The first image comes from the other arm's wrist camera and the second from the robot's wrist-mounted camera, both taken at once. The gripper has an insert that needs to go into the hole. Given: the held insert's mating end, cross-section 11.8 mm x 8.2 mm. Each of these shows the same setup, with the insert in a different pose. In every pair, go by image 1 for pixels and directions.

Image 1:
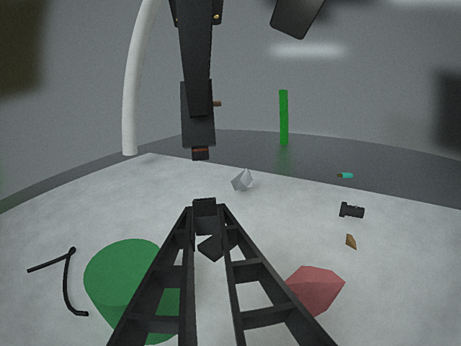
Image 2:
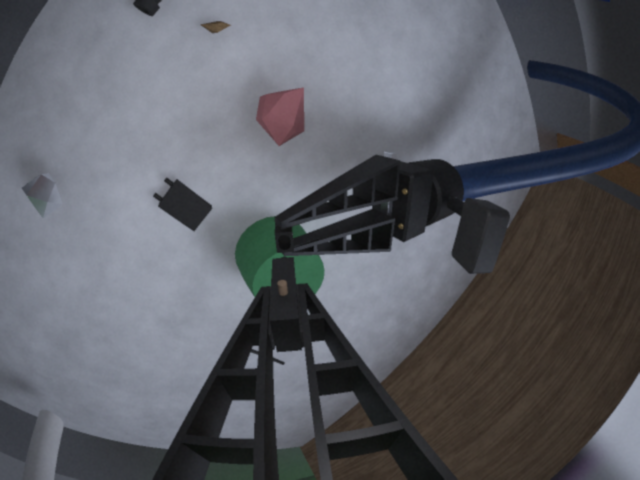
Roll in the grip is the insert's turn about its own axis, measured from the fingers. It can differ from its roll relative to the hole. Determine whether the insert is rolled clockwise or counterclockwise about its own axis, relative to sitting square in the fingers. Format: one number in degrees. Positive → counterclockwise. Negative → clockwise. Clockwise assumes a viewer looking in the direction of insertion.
0
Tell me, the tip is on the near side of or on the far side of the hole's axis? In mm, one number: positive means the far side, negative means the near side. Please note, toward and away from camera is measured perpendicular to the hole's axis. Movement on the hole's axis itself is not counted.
0.0
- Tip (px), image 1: (200, 160)
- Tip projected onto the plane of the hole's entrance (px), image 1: (204, 199)

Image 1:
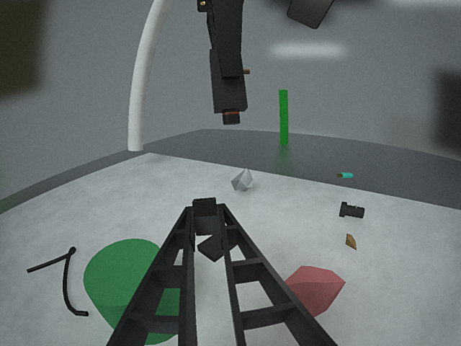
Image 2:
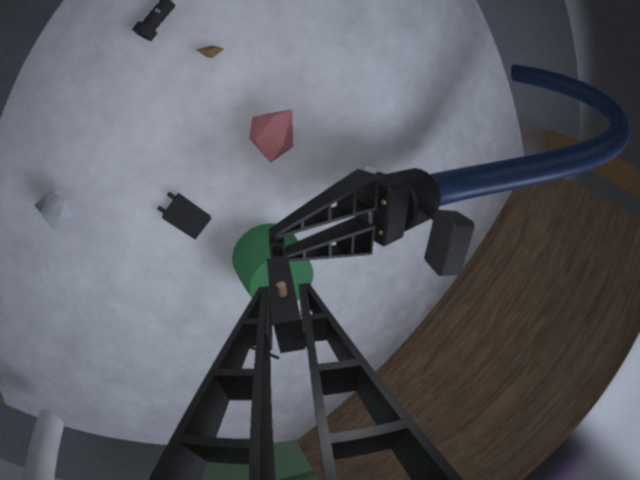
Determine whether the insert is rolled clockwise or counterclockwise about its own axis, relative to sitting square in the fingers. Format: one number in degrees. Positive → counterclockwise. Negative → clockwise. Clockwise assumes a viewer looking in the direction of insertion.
1
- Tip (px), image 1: (231, 123)
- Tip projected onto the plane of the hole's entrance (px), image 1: (237, 196)

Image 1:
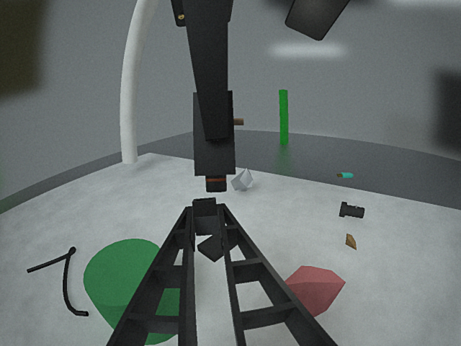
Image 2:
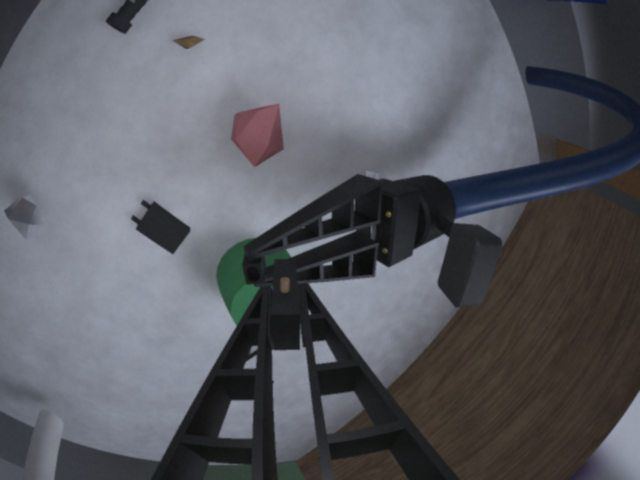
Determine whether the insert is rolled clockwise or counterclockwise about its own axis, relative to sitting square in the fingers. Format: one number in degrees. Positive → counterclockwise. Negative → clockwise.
-5
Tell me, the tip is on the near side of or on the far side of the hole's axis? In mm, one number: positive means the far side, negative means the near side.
-22.2
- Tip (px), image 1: (216, 191)
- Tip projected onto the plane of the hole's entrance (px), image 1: (217, 205)

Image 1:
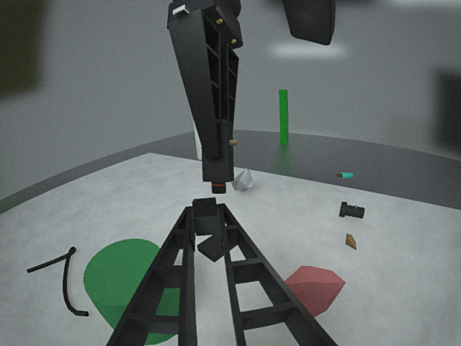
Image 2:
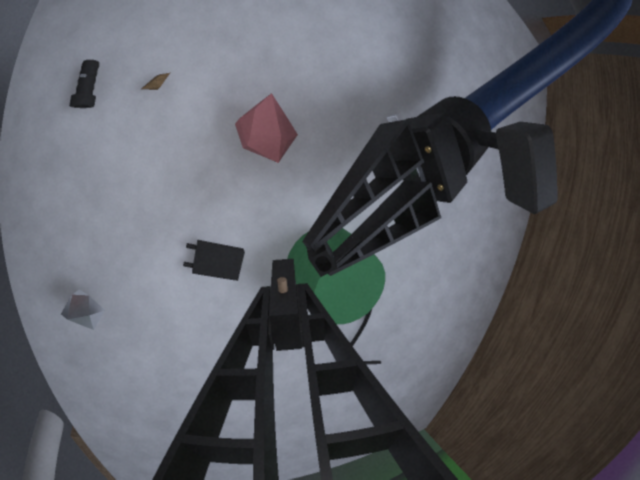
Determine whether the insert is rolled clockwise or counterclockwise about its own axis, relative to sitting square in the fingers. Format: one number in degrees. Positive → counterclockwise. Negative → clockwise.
0
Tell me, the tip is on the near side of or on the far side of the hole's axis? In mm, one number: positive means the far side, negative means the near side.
20.8
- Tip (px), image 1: (218, 193)
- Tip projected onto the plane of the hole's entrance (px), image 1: (219, 193)

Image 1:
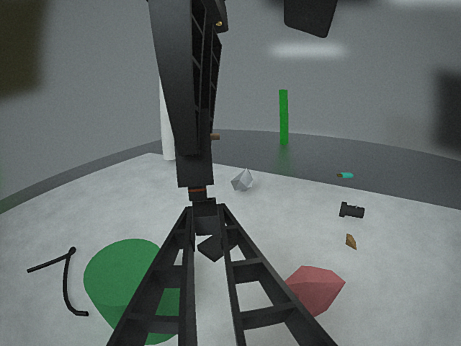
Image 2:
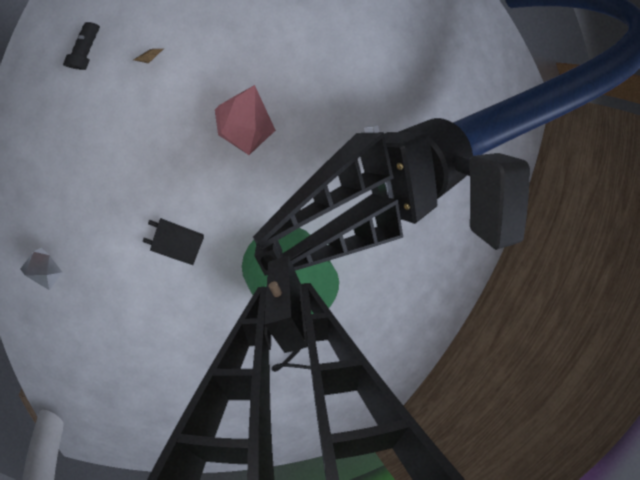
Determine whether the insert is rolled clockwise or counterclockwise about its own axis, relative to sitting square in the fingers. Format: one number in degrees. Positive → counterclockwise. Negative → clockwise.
16
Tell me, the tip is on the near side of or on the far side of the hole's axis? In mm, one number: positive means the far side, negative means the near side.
-9.2
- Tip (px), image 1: (198, 200)
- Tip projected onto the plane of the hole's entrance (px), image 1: (198, 202)

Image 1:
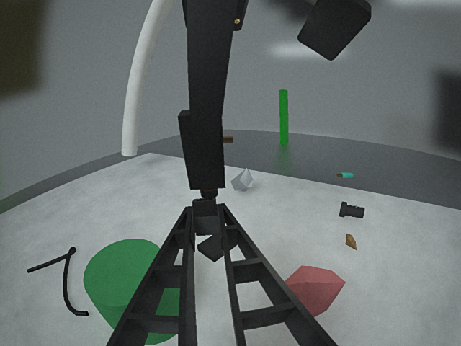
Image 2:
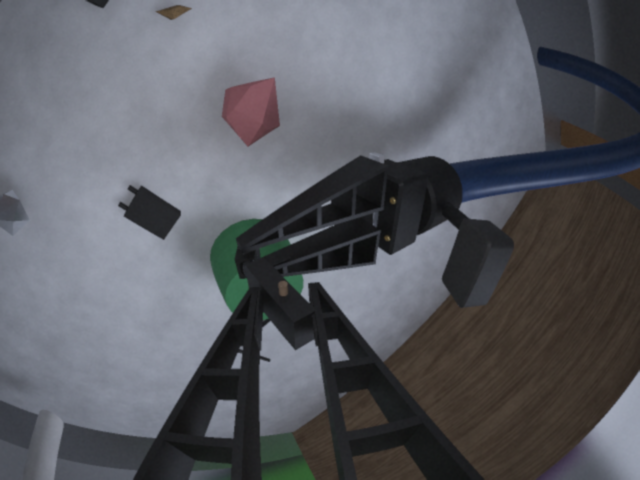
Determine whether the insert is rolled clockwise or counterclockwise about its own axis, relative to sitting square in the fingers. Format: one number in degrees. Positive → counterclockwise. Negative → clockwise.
-4
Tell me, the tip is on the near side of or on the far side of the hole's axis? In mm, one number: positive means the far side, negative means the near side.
-2.8
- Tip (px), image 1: (209, 194)
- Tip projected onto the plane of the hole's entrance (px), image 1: (210, 199)
